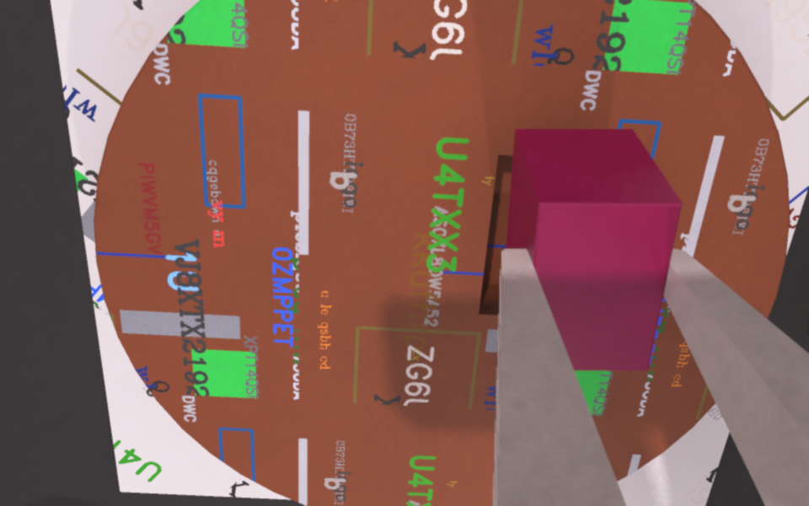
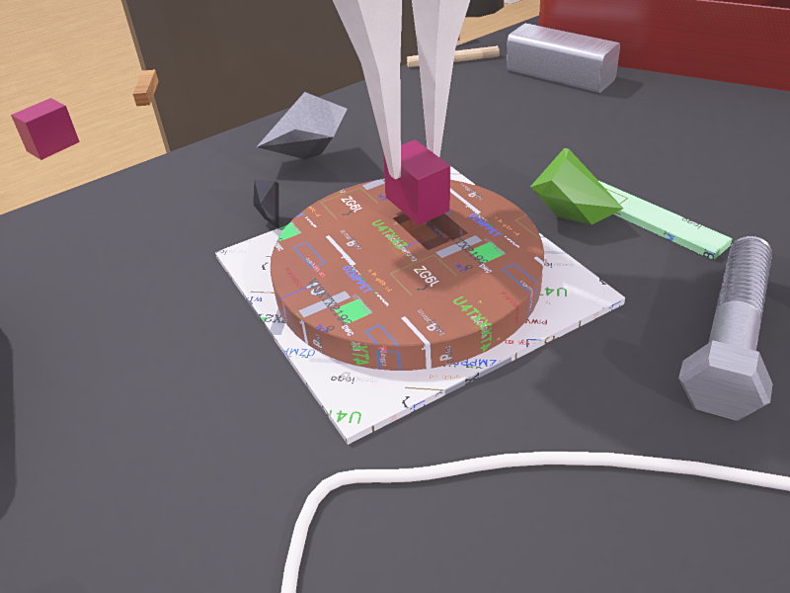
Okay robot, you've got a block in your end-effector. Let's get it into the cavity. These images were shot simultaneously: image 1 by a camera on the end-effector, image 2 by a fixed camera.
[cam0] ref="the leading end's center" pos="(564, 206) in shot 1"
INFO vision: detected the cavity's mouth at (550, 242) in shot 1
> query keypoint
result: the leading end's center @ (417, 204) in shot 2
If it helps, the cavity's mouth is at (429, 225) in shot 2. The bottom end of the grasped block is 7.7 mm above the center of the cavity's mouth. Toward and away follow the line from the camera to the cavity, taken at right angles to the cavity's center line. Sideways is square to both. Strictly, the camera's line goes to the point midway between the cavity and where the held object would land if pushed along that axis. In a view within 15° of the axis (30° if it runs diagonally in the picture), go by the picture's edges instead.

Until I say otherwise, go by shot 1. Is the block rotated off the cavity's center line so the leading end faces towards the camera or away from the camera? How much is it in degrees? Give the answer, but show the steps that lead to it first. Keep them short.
Leading end at (564, 206)
20 mm back along its center line: (585, 261)
If it were straight, that would be at (586, 255)
The difference has a component of 5.5 px away from the camera
At about 5.28 px/mm, that's 5.5 / 5.28 = 1.0 mm
Its rear end leans asin(1.0 / 20) = 3° that way, so its leading end points towards the camera
=> Towards, 3°
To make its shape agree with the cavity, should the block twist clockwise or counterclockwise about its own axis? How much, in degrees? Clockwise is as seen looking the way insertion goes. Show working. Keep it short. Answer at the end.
Across its leading end, its midline runs from (508, 206) to (619, 206)
Matched to the cavity, that would run from (509, 203) to (619, 209)
So it's rolled about 4° counterclockwise
=> Clockwise, 4°
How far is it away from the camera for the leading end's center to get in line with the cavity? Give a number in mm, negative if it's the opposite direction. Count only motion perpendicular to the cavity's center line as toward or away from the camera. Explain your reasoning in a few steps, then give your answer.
Shot 1: leading end at (564, 206), cavity at (550, 242)
Shot 2: leading end at (417, 204), cavity at (429, 225)
Let g be the gap along the axis, d the offset away from shot 1's camera, and s the offset to the right in shot 1
s ≈ 4.9 mm
In shot 1 it looks -5.5 mm out along the axis: 0.48 g + 0.88 d - 0.03 s = -5.5
In shot 2 it looks 11.7 mm out along the axis: 0.81 g - 0.29 d + 0.5 s = 11.7
Solving: g = 7.7 mm, d = -10.3 mm
=> 10.3
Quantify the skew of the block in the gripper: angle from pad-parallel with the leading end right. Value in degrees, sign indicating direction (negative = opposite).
0
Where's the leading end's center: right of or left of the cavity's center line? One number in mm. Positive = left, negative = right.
-4.9
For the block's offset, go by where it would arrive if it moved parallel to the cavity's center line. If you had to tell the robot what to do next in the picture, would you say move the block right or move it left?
I'd say move it left.
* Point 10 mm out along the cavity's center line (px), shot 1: (559, 265)
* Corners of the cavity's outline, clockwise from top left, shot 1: (498, 154), (631, 162), (598, 320), (478, 314)
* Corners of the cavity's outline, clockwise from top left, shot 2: (392, 218), (431, 202), (468, 233), (427, 250)
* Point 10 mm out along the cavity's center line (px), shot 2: (429, 210)
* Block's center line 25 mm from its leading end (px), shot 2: (416, 165)
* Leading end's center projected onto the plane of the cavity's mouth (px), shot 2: (417, 216)
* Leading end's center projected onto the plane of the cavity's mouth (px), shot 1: (557, 190)
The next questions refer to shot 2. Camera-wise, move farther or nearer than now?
Nearer
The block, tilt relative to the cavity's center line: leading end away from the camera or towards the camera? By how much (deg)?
Away, 3°
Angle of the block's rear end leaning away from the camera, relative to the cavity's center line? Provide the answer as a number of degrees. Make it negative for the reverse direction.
-3
